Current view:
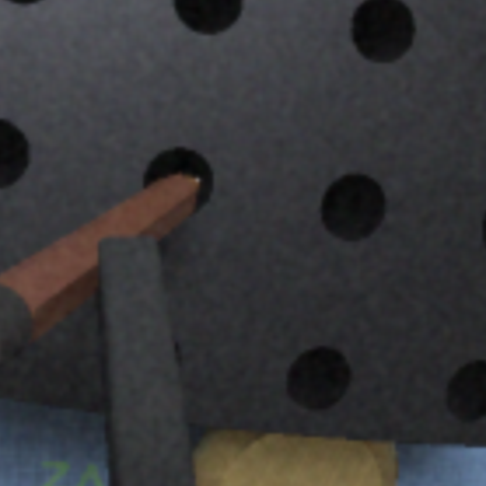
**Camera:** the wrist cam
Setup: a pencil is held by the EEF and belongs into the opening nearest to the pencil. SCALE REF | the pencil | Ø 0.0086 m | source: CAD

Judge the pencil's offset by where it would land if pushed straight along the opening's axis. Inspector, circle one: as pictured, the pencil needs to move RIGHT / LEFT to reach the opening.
Left
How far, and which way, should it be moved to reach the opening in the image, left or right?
3.6 mm left
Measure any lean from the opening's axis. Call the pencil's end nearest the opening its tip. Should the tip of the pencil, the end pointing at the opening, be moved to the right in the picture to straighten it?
No
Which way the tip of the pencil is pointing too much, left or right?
It points too much to the right.
